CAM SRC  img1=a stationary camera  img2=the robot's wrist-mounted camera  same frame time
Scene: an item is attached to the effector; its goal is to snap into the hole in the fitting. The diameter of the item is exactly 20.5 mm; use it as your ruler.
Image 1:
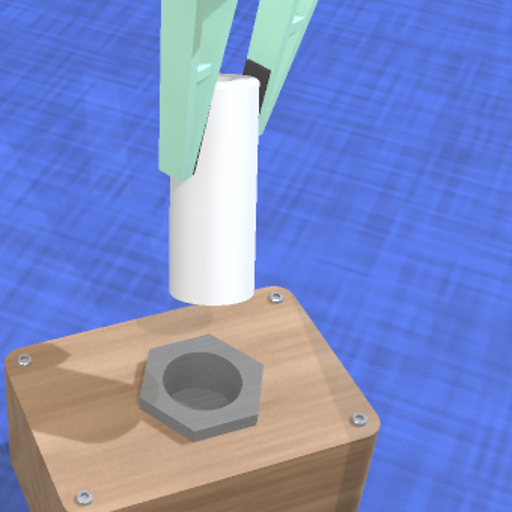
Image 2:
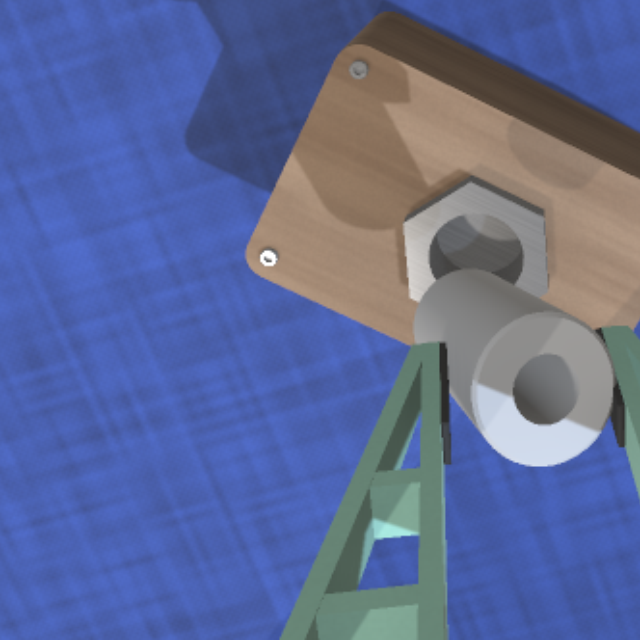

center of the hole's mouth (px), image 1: (202, 380)
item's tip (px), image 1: (211, 291)
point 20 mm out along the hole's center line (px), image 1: (208, 325)
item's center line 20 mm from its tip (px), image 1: (212, 212)
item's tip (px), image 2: (468, 324)
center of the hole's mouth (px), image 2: (476, 258)
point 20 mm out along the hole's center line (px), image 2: (468, 301)
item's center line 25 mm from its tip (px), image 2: (500, 350)
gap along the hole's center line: 31 mm
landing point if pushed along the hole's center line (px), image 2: (480, 255)
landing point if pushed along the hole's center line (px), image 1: (202, 377)

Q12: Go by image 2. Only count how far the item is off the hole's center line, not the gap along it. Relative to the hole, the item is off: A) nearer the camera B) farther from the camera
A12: A

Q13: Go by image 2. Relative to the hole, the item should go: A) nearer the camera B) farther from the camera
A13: B

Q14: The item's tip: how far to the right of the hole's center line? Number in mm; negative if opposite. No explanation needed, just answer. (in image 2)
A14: 1

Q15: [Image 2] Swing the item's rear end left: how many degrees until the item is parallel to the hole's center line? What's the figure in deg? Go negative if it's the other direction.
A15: 13

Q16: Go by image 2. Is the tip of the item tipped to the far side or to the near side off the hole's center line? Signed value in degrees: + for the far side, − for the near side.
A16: 21

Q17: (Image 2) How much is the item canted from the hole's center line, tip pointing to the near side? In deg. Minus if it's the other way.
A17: -21

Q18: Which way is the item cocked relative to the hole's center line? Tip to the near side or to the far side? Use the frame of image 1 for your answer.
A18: near side

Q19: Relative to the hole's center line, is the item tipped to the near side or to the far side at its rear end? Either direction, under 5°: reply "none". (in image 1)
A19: far side

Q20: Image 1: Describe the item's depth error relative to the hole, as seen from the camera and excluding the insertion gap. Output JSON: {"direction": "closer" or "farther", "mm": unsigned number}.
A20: {"direction": "farther", "mm": 1}

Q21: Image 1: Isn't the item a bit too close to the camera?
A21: No

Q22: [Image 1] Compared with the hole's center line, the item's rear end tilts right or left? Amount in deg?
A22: 5° left
